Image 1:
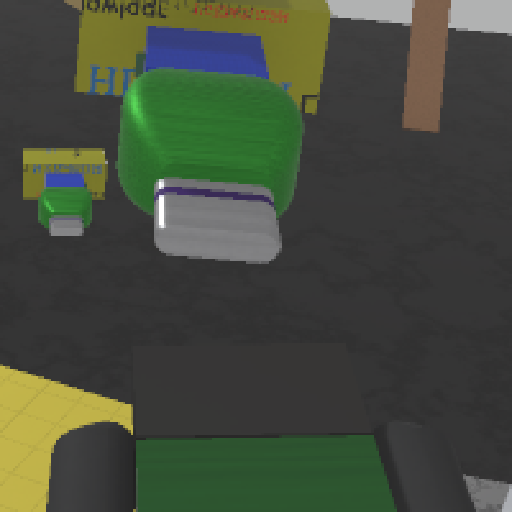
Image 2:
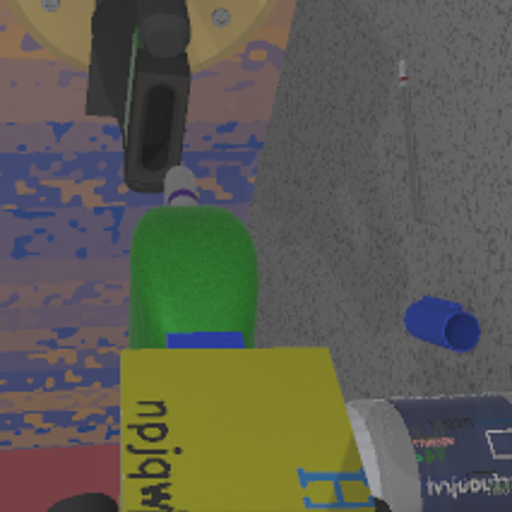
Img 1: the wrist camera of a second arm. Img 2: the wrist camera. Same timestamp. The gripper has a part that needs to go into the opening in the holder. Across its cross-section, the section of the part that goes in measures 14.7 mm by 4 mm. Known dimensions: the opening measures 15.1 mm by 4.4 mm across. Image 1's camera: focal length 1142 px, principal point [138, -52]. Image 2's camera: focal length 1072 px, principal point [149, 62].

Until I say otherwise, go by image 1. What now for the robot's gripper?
Swing the part's rear end 3° left, pivoting on its tip. Turn it 5° clockwise, as seen from its rear end. Move the part 1.9 mm toward the camera. Then guide it straight in.
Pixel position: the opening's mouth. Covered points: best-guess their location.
[236, 380]
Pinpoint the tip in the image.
[217, 244]
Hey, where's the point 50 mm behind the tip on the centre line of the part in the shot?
[202, 66]
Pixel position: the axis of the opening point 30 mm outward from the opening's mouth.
[209, 207]
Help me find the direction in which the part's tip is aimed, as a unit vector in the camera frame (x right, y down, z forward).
[-0.02, 0.31, -0.95]
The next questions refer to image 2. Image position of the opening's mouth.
[158, 131]
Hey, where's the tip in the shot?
[178, 210]
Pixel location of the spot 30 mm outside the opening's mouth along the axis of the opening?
[166, 222]
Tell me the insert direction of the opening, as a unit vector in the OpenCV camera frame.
[-0.03, -0.35, 0.94]
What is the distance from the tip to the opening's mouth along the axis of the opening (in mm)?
25.1 mm
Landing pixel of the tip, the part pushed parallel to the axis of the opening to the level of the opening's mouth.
[169, 135]
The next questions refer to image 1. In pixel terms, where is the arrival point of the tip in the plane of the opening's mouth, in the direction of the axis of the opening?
[242, 397]
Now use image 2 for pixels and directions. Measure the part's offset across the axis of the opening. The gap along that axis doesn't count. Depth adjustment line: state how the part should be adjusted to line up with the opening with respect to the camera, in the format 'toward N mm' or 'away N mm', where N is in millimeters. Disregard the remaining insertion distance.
toward 0.9 mm
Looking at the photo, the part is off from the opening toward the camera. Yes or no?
No
